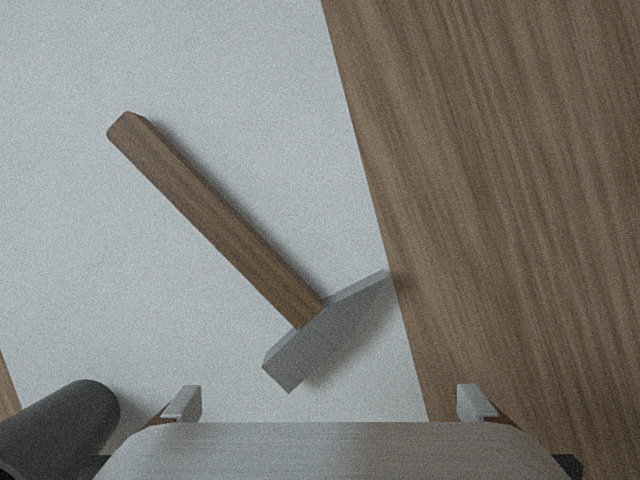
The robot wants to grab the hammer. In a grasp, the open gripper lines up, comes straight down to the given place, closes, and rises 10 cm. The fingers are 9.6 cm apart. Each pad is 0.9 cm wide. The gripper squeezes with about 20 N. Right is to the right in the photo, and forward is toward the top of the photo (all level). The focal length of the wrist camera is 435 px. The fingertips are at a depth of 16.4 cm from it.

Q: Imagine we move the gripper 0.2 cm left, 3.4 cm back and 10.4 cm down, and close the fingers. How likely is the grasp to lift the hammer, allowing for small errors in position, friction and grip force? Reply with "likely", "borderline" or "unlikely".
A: unlikely

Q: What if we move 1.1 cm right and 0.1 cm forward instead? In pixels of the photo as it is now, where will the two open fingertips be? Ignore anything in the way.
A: (232, 397) and (487, 396)

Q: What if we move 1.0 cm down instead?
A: (209, 388) and (449, 387)

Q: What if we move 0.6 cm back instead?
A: (202, 415) and (455, 415)

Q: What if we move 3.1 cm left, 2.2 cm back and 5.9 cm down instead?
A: (176, 385) and (361, 384)

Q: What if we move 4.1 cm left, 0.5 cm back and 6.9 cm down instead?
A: (162, 347) and (340, 346)

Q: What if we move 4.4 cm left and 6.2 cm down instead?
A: (151, 342) and (335, 341)

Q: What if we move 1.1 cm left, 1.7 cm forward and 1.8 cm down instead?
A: (185, 339) and (417, 337)

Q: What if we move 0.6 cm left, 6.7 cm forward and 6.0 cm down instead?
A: (221, 214) and (414, 212)
